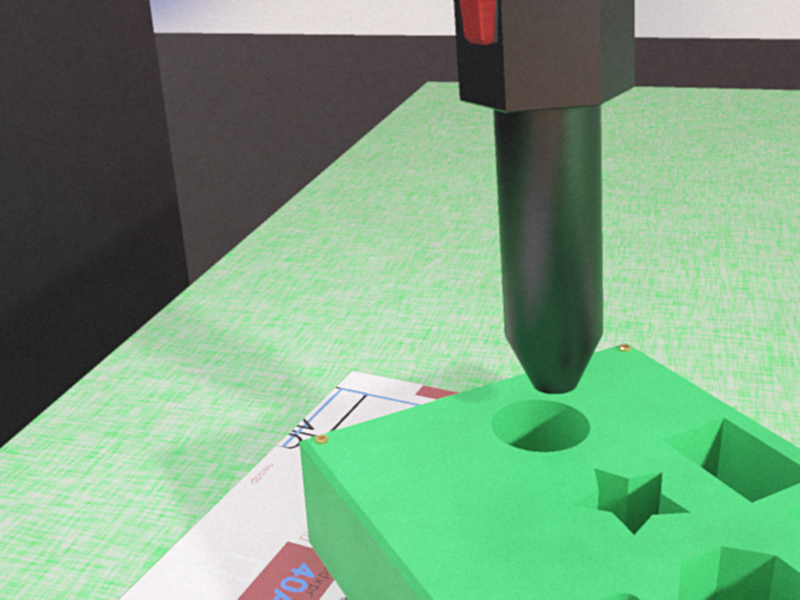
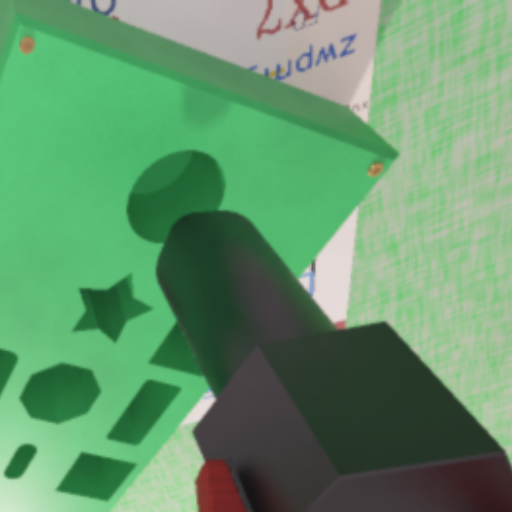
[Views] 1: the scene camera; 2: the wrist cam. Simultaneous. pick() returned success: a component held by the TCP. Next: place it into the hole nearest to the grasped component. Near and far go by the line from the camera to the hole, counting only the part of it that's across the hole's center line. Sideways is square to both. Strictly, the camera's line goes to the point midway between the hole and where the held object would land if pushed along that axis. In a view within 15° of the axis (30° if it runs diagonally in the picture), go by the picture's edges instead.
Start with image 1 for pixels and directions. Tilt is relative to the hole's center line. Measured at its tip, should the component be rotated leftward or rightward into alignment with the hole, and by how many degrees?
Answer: Leftward, 3°

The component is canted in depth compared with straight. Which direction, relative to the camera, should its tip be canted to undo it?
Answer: Away from the camera

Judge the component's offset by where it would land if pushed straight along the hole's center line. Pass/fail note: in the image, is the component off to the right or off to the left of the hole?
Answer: Off to the right

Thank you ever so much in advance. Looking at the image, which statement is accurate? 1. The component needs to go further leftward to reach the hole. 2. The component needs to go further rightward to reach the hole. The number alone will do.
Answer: 1
